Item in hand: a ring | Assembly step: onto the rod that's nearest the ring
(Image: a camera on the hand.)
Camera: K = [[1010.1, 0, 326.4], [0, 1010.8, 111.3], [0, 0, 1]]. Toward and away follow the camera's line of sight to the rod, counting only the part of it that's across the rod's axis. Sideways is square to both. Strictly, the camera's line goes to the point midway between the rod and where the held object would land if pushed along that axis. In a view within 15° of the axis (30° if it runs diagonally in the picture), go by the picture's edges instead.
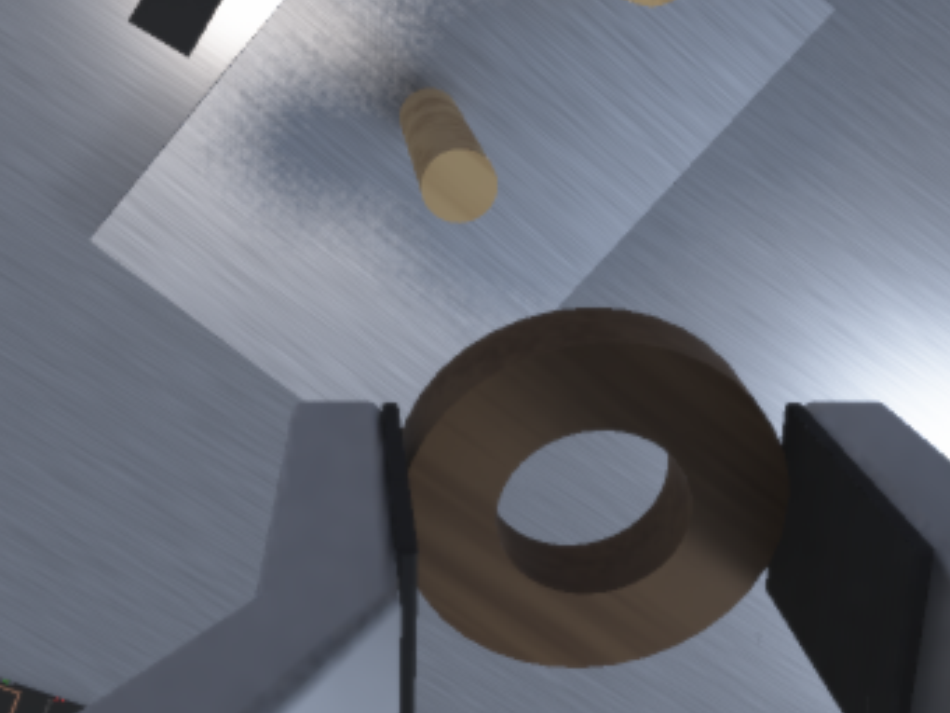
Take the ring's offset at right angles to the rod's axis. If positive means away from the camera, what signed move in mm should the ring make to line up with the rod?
-13 mm
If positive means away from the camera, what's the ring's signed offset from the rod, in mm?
+13 mm
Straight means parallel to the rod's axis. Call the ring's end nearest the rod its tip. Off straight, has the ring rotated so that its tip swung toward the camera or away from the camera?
Toward the camera
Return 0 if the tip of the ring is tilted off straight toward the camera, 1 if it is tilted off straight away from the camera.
0
